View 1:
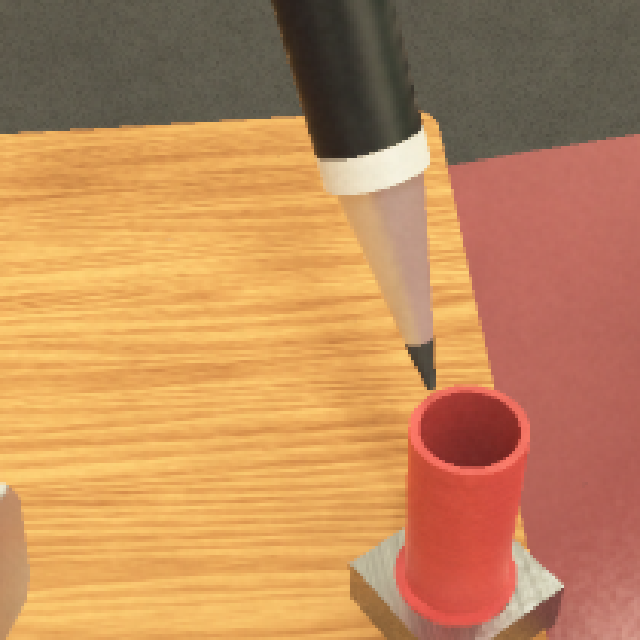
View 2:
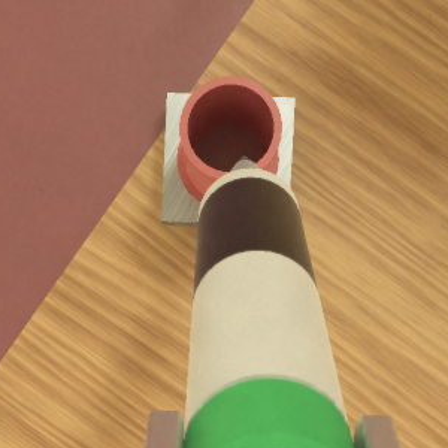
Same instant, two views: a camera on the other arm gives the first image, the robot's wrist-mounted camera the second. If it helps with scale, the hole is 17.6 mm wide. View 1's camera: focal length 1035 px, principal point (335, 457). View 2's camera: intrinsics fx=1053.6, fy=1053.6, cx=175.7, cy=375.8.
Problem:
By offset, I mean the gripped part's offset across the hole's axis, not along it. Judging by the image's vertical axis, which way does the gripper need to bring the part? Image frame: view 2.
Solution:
Up

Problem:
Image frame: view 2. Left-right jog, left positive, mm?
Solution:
2.6 mm

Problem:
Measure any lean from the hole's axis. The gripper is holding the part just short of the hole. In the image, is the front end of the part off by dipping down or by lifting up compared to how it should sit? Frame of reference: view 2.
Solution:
up
